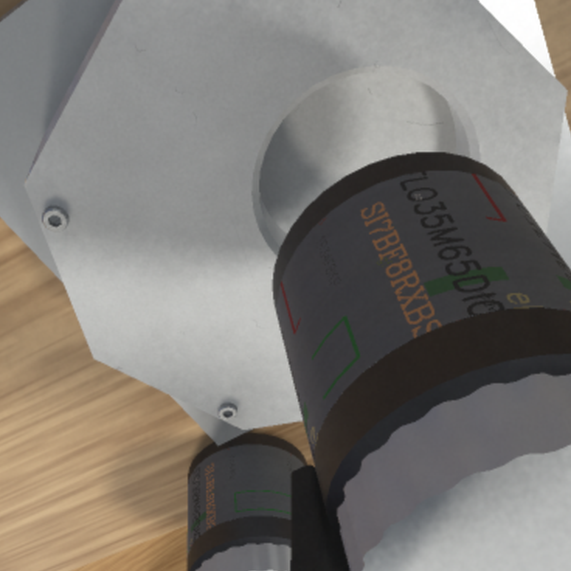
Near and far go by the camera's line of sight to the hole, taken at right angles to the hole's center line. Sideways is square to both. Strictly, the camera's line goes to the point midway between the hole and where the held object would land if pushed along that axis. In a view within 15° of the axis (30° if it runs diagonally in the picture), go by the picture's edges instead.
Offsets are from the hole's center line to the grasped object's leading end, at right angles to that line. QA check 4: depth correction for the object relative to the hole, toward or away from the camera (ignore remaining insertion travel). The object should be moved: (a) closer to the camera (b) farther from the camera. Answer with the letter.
b
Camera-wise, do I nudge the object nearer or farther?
farther
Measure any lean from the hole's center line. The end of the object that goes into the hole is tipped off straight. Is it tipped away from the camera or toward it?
toward
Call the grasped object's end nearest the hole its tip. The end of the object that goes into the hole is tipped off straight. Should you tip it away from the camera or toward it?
away
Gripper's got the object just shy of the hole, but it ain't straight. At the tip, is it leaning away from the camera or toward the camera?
Toward
